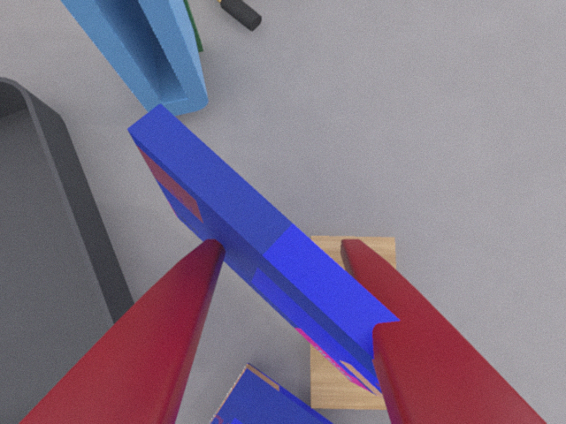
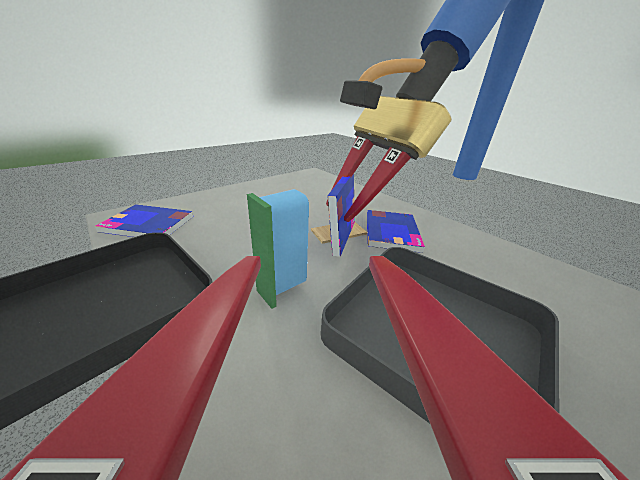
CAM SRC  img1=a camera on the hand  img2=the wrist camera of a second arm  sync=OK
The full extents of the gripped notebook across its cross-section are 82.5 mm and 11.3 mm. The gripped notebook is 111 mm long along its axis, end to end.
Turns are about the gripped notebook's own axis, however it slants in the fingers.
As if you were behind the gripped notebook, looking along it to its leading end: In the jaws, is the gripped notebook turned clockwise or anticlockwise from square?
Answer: clockwise
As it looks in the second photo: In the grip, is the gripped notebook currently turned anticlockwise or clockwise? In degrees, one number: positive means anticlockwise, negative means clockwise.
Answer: 11
